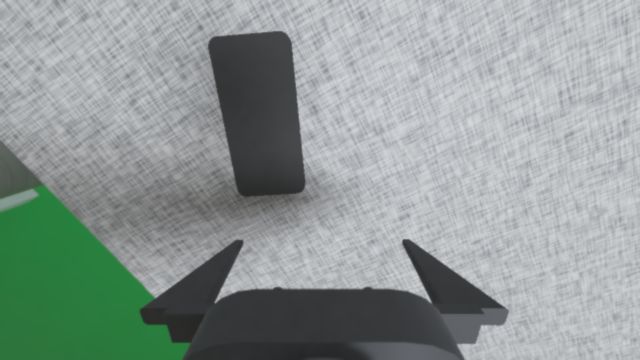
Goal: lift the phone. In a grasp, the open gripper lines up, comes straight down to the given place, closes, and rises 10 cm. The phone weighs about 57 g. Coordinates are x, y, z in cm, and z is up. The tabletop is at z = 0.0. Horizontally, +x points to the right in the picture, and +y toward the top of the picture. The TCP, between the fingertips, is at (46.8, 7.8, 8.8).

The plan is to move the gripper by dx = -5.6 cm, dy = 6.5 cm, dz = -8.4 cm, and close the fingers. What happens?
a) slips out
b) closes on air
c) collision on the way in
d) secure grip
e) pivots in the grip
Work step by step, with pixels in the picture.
Open fingertips: (202, 123) and (317, 122)
Their height above the table: 0.4 cm
Way in: clear.
The fingers overlap it by 0.4 cm from their tips.
Width at the pads: 6.4 cm
Once gripped, the pads press on it head-on.
Weight: about 57 g
Center of mass: (262, 122), 0.2 cm horizontally from the middle of where it's gripped
The pads can hold that.
Answer: d
